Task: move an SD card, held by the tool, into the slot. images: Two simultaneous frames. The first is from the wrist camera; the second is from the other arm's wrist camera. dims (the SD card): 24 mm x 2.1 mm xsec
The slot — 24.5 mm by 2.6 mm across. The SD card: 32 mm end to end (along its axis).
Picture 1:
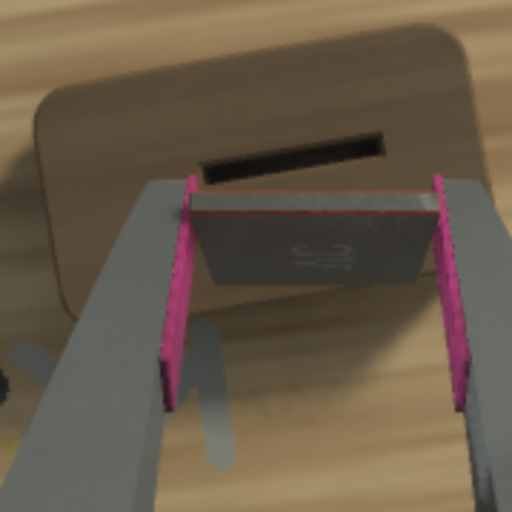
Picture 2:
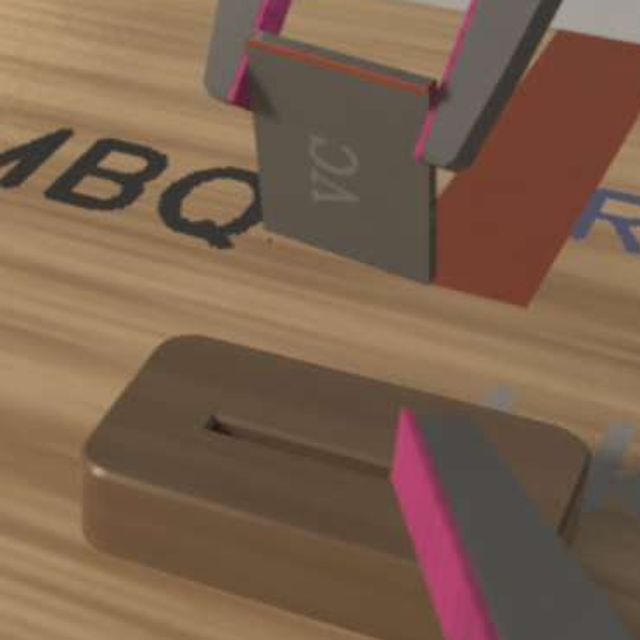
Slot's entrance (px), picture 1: (291, 160)
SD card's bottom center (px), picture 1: (315, 277)
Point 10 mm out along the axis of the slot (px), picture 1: (289, 155)
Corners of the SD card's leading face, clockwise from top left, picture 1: (214, 268), (415, 268), (415, 285), (214, 285)
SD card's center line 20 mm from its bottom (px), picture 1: (314, 234)
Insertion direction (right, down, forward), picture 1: [0.00, 0.03, 1.00]
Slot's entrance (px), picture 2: (299, 445)
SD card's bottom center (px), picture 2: (348, 253)
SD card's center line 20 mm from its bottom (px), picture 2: (342, 136)
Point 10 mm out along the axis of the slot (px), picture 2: (305, 384)
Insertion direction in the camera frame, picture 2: [0.04, 0.78, 0.63]
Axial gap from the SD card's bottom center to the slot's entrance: 20.5 mm
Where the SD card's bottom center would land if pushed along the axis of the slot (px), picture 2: (335, 379)
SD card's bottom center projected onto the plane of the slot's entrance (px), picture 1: (315, 273)
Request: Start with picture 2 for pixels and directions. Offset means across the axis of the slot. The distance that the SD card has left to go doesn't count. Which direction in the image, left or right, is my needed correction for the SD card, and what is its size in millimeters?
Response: Left, 3.9 mm
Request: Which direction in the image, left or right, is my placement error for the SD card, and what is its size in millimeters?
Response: Right, 3.9 mm
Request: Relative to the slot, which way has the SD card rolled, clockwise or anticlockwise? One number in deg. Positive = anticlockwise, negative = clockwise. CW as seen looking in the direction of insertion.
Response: -9.9
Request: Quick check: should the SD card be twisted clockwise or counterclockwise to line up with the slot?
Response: counterclockwise
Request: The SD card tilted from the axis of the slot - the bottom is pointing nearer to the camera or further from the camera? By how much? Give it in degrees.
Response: 12.9° further
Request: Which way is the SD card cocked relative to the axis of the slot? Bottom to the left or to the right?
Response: Right
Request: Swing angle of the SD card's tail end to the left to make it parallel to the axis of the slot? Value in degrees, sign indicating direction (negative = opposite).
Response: -6.2
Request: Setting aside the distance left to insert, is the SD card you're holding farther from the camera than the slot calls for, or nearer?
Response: Farther
